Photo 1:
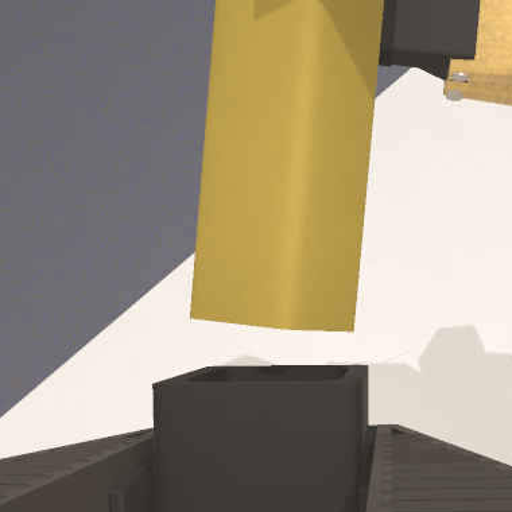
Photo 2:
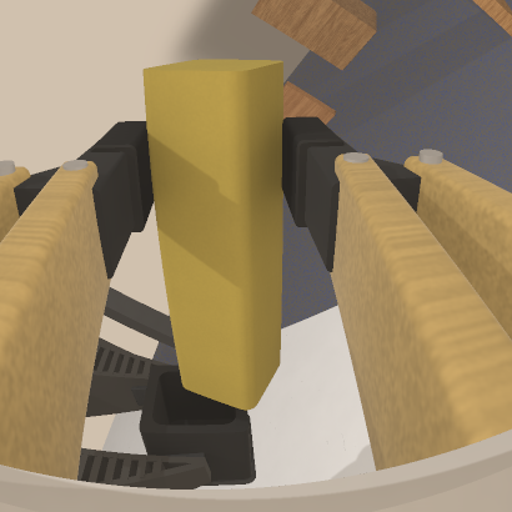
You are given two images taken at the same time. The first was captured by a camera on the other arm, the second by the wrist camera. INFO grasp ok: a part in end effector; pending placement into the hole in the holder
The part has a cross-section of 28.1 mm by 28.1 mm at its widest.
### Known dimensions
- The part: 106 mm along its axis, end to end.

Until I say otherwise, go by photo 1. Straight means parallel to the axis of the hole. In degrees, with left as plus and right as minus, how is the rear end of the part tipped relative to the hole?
-6°
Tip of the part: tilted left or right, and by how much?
Left by 6°
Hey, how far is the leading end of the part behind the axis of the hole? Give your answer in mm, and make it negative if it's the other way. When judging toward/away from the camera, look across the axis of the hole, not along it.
14.4
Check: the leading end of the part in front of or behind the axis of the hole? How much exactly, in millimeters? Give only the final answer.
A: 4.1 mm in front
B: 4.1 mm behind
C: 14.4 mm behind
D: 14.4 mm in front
C
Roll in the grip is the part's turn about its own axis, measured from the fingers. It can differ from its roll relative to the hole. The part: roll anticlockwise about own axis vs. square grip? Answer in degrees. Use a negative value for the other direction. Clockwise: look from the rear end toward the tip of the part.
-28
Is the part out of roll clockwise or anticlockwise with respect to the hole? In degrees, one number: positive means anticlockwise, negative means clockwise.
-28
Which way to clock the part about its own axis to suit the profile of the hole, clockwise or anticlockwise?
Anticlockwise
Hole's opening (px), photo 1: (274, 373)
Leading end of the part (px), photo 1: (274, 325)
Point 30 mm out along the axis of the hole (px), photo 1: (272, 225)
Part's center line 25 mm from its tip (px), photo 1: (284, 214)
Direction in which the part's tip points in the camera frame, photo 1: [-0.09, 0.99, 0.04]
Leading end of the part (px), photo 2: (232, 373)
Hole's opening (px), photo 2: (194, 396)
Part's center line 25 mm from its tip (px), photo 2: (228, 323)
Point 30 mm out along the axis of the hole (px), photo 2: (185, 334)
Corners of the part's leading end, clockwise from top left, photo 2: (215, 338), (283, 358), (252, 413), (178, 385)
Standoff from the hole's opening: 9.5 mm
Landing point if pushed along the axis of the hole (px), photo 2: (233, 390)
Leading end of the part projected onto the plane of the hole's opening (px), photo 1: (275, 367)
